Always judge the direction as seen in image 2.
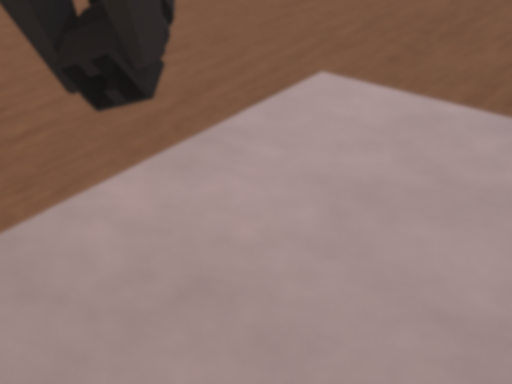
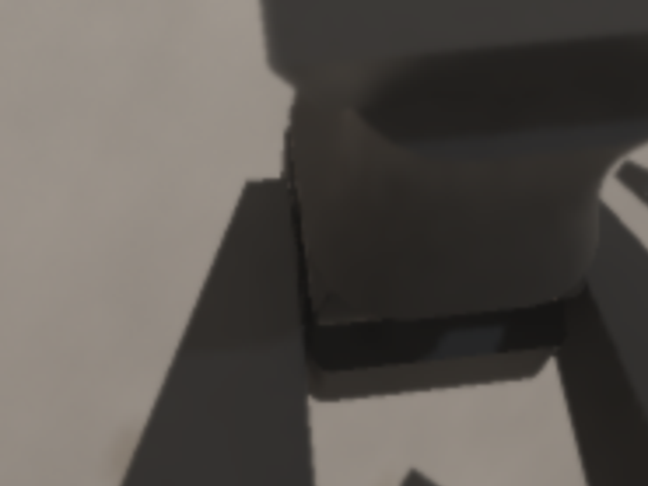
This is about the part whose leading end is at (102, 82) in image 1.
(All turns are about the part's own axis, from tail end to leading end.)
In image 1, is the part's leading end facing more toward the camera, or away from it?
toward

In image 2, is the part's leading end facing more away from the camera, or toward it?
away

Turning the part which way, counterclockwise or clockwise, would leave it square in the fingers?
clockwise

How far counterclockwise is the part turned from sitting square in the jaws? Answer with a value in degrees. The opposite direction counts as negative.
5
